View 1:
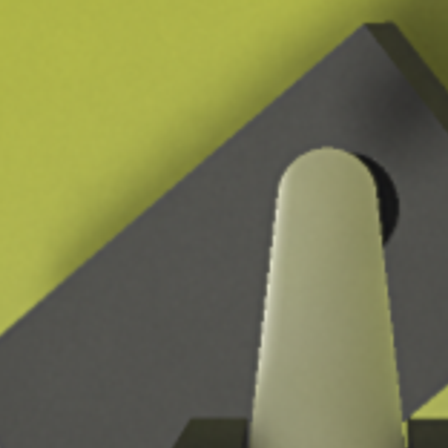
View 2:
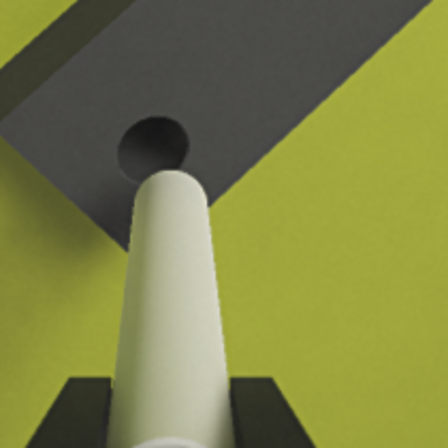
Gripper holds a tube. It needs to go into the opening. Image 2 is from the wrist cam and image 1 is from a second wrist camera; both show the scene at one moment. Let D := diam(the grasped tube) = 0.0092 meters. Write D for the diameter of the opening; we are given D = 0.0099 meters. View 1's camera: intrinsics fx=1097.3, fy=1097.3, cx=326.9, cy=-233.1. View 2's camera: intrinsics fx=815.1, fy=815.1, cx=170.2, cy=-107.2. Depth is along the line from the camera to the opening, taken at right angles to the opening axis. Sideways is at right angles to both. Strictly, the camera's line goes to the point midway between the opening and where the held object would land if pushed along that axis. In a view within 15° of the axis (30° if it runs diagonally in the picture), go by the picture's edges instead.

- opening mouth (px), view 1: (350, 204)
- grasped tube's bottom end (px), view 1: (327, 197)
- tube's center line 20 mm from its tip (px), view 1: (327, 301)
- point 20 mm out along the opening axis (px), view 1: (289, 244)
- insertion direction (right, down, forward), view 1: [0.28, 0.20, 0.94]
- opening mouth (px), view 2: (153, 151)
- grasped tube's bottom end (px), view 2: (170, 206)
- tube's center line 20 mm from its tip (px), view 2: (170, 283)
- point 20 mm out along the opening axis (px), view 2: (198, 239)
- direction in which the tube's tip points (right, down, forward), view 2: [0.00, 0.00, 1.00]
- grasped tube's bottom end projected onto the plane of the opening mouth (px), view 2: (150, 166)
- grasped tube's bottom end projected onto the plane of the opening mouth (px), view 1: (354, 181)
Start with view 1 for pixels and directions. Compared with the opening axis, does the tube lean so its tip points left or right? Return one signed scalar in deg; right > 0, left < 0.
-16
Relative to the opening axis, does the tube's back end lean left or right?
right
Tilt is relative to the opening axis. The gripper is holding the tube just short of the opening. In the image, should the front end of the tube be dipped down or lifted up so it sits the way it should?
down
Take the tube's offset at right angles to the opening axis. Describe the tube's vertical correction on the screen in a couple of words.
Move it down
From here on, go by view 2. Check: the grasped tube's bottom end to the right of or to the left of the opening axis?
left
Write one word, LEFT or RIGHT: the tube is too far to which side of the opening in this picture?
LEFT
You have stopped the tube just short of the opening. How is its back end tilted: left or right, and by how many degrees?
Left, 9°
